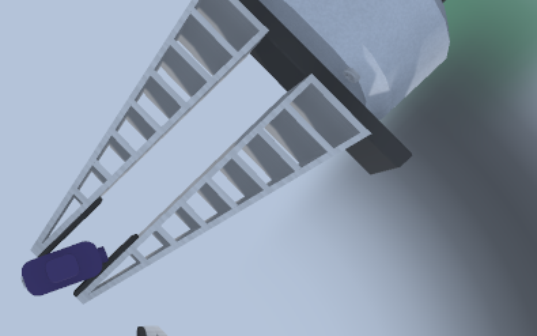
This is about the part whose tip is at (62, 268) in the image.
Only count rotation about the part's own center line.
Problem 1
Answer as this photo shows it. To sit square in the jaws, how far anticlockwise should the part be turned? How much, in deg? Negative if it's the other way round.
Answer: 24
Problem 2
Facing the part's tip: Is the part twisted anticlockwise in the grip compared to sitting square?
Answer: no
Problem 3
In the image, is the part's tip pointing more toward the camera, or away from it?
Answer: toward
